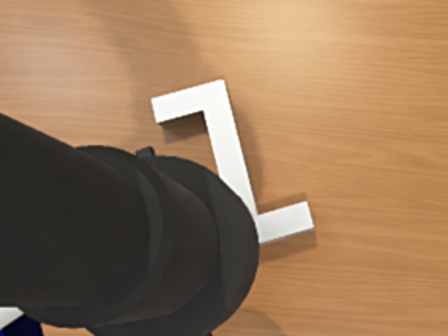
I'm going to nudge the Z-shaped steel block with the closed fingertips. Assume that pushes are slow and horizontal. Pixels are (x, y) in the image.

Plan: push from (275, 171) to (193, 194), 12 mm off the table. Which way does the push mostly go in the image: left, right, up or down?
left

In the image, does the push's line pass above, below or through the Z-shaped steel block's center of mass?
Below it

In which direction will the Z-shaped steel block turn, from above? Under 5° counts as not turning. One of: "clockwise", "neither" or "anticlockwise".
clockwise
